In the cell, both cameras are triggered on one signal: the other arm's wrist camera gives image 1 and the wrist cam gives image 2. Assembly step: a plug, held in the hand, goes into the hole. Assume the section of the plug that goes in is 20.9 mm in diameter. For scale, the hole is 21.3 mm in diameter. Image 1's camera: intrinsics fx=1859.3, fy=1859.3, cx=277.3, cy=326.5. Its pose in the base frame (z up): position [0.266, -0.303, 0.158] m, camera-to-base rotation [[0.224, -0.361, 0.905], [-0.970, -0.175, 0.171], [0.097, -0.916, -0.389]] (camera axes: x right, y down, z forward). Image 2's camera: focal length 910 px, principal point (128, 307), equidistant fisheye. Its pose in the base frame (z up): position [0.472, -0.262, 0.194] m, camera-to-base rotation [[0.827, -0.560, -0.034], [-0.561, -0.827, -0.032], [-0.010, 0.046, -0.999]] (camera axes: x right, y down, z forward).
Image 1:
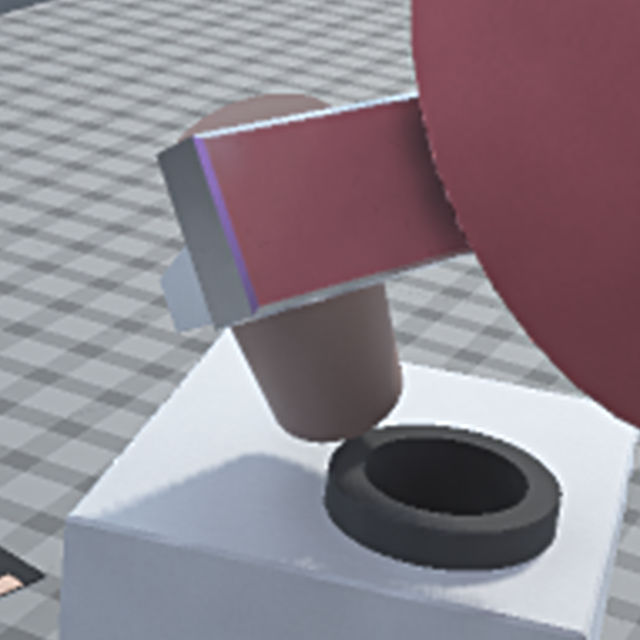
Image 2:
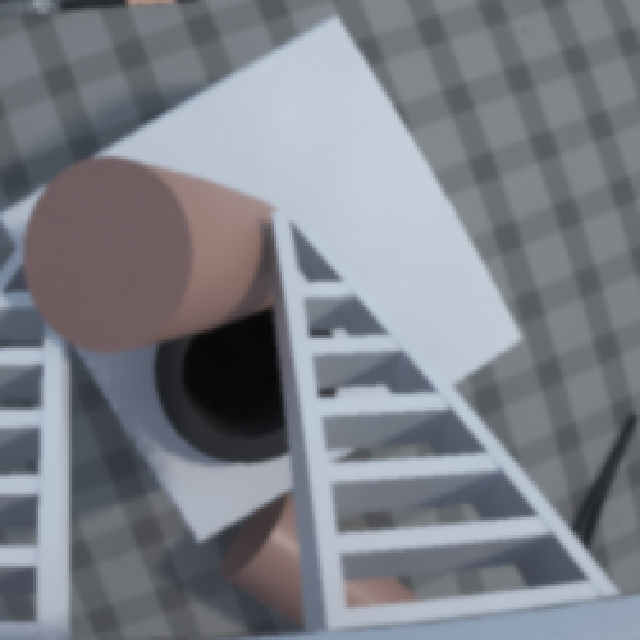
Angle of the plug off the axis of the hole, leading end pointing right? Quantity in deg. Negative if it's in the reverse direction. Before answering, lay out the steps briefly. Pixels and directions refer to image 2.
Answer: Leading end at (241, 254)
30 mm back along its center line: (149, 254)
If it were straight, that would be at (270, 251)
The difference has a component of 118.1 px left
At about 8.24 px/mm, that's 118.1 / 8.24 = 14.3 mm
Its back end leans asin(14.3 / 30) = 28° that way, so its leading end points right
=> +28
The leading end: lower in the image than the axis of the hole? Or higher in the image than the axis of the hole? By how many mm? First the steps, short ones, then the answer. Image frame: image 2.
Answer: Leading end at (241, 254), hole at (248, 372)
Gap along the axis ≈ 4.4 mm
Pushed straight in, it lands at (238, 255)
Its miss has a component of 117.8 px up in the image
Scale that way ≈ 6.34 px/mm
Offset = 117.8 / 6.34 = 18.6 mm
=> 18.6 mm higher
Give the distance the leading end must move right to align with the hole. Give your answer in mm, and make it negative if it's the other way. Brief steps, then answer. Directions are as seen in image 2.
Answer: Leading end at (241, 254), hole at (248, 372)
Gap along the axis ≈ 4.4 mm
Pushed straight in, it lands at (238, 255)
Its miss has a component of 11.2 px left
Scale that way ≈ 6.29 px/mm
Offset = 11.2 / 6.29 = 1.8 mm
=> +1.8
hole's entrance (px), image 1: (445, 474)
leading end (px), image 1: (337, 392)
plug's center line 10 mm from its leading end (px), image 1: (318, 339)
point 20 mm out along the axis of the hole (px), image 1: (466, 330)
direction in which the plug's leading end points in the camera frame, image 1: [0.26, 0.71, 0.66]
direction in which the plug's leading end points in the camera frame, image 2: [0.49, -0.05, 0.87]
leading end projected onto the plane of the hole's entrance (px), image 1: (333, 422)
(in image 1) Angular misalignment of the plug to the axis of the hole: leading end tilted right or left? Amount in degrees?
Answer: 18° right
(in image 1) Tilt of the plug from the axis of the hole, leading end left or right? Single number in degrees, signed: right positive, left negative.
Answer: +18
